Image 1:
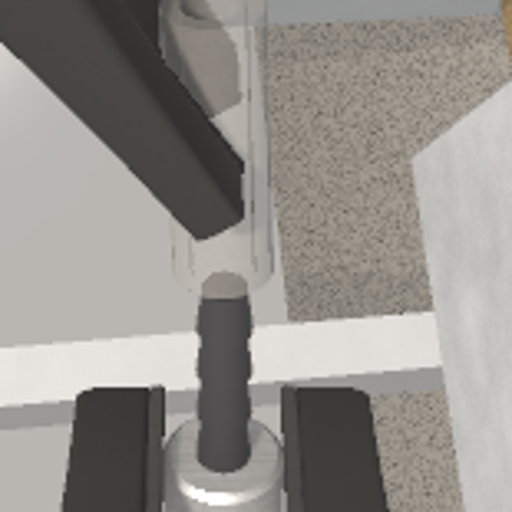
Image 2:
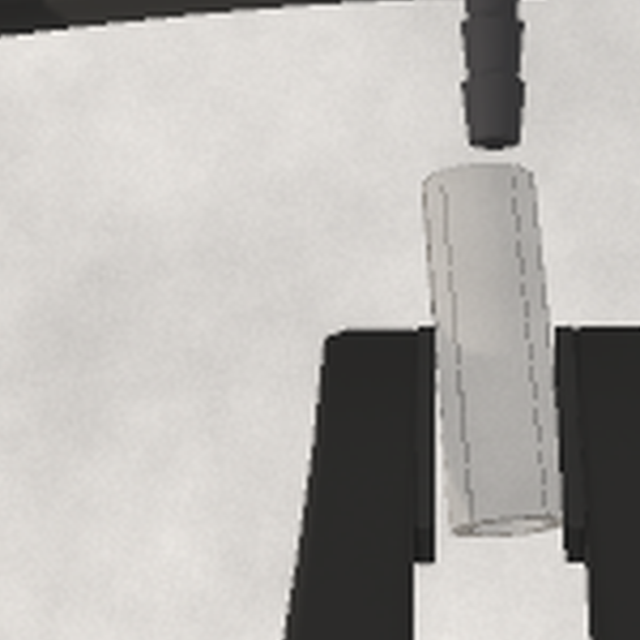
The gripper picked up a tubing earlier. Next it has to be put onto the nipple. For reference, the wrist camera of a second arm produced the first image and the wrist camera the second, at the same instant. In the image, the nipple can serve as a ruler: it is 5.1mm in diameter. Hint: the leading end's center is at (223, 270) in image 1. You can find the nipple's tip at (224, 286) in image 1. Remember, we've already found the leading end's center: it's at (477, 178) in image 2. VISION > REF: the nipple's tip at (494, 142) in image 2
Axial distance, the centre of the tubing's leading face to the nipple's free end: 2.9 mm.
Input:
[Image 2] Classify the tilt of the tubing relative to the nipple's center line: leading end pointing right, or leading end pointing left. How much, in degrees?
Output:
5° left

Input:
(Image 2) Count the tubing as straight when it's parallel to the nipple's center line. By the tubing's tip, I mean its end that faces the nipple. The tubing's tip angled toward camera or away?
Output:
away

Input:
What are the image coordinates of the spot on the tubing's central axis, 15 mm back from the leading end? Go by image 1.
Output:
(217, 117)

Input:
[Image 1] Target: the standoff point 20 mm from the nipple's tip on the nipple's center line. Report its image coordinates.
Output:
(226, 93)

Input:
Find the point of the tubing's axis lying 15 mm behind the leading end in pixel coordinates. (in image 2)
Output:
(496, 378)

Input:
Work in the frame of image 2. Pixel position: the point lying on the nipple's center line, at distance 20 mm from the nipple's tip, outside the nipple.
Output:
(498, 411)

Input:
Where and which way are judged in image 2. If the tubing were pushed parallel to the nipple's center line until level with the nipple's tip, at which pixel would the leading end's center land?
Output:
(476, 142)

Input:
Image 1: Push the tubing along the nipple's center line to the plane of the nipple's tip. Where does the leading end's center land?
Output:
(223, 296)

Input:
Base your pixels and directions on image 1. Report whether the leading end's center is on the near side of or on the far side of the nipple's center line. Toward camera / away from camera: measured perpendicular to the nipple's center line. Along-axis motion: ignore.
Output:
Near side

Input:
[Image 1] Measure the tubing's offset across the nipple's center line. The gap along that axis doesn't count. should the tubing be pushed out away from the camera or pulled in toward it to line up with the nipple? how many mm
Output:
pushed out away from the camera, 1 mm
